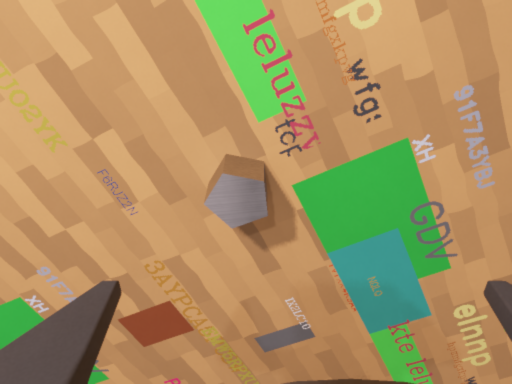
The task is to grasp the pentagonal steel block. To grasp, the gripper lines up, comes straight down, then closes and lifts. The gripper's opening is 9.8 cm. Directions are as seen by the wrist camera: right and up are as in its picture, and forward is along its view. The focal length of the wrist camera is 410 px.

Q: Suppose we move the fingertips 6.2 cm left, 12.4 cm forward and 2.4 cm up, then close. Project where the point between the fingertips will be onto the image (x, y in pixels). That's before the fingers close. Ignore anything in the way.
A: (168, 194)

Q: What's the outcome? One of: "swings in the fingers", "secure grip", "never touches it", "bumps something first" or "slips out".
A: bumps something first
